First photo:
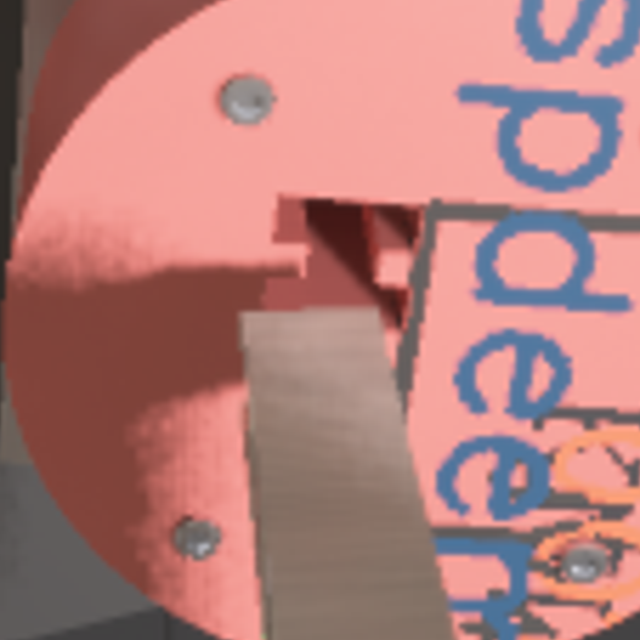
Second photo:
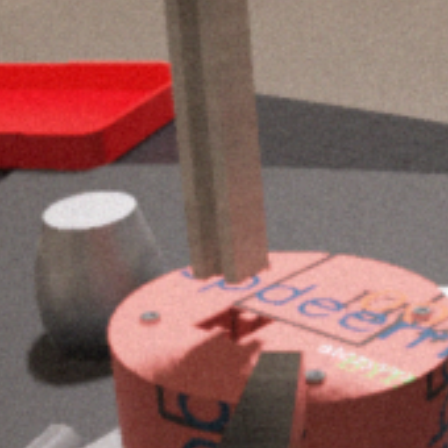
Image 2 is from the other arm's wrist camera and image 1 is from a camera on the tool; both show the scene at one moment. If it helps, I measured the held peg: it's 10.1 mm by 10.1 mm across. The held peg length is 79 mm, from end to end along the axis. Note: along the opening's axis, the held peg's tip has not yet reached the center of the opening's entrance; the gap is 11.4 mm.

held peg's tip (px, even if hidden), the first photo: (308, 368)
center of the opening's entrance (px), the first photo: (341, 266)
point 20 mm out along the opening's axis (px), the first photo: (360, 403)
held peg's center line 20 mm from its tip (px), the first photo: (331, 503)
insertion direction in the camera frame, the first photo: [-0.05, -0.49, 0.87]
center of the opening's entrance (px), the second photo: (234, 322)
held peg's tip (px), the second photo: (231, 275)
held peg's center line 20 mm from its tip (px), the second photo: (220, 168)
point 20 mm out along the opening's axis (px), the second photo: (229, 223)
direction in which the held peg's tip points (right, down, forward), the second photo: [0.04, 0.90, 0.43]
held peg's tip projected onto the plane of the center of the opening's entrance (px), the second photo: (234, 331)
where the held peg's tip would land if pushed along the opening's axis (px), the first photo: (301, 292)
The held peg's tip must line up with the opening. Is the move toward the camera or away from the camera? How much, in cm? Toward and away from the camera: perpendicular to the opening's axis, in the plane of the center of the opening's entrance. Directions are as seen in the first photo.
0.19 cm toward
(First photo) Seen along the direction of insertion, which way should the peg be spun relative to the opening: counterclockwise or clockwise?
It should be spun clockwise.
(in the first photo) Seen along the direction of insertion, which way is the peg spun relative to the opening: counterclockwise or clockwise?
It's spun counterclockwise.
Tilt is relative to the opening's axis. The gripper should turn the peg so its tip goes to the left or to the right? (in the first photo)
So the tip goes to the right.
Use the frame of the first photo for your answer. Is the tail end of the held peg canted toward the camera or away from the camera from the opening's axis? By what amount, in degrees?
5 deg toward
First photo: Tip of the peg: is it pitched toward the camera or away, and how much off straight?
Away, 5°
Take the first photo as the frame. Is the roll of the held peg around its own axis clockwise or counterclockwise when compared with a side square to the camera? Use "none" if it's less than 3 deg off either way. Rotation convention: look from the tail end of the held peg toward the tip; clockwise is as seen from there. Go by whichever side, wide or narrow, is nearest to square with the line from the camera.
clockwise
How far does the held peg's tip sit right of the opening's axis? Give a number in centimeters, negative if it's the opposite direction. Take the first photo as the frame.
-0.34
